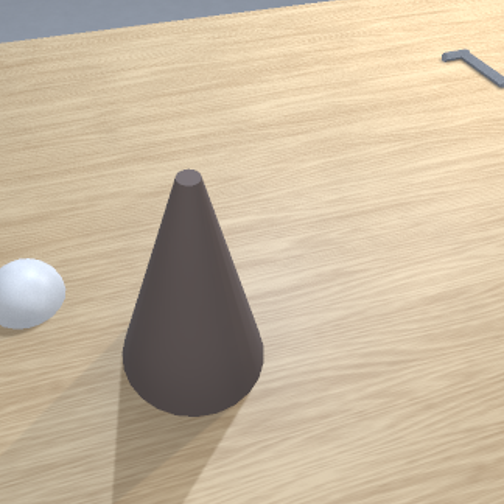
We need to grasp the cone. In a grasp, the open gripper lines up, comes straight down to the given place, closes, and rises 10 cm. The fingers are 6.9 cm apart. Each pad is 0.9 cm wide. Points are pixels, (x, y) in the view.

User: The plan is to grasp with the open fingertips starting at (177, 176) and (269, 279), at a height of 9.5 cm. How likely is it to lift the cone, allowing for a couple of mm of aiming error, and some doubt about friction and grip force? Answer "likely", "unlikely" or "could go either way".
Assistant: could go either way
